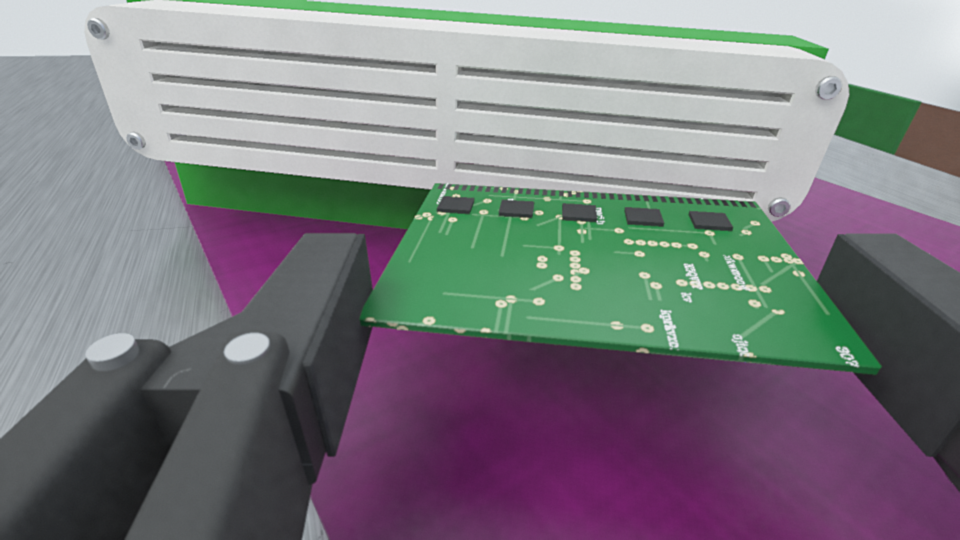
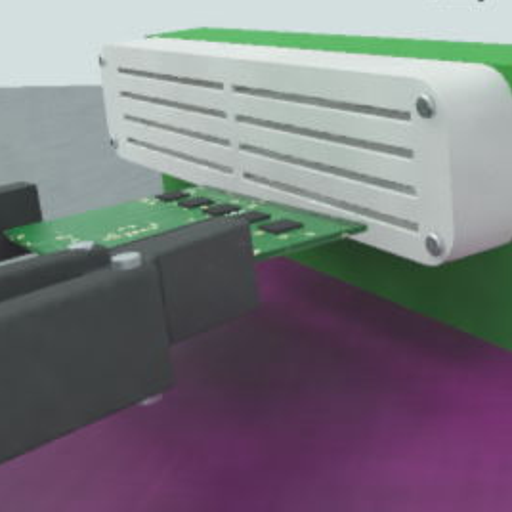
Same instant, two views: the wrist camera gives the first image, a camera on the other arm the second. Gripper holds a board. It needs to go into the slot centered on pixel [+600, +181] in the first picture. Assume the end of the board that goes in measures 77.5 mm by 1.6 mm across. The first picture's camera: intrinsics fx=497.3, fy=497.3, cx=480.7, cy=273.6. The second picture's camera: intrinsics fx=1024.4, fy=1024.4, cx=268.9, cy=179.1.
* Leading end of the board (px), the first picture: [588, 194]
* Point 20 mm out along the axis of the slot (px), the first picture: [605, 214]
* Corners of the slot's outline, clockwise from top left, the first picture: [460, 163], [750, 192], [747, 199], [460, 170]
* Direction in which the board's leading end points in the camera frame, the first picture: [0.14, -0.54, 0.83]
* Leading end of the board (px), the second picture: [275, 204]
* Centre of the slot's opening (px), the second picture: [318, 199]
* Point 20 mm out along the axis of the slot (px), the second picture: [247, 216]
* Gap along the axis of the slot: 10.0 mm
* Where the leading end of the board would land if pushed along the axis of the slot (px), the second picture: [310, 195]
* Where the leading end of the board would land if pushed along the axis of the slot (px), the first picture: [587, 179]

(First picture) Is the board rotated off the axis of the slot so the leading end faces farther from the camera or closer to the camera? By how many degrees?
0 degrees

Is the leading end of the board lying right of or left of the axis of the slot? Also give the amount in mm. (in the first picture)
Left, 3.3 mm

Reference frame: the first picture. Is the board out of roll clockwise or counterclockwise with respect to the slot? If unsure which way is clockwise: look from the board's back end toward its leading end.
Counterclockwise

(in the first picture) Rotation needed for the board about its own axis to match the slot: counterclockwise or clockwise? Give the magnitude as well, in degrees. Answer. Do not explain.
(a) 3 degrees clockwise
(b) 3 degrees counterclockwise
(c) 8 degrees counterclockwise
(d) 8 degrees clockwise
a

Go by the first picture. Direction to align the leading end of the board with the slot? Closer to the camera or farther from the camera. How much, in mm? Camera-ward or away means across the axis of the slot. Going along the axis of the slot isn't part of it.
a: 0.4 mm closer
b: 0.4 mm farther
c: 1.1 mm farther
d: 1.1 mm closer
c

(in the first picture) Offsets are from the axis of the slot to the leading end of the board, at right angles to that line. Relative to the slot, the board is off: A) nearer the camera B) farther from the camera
A

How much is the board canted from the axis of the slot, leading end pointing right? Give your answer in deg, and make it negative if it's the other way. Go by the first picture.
0

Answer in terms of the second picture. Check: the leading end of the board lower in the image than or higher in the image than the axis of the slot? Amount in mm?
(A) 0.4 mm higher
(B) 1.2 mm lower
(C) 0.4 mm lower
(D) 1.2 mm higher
D
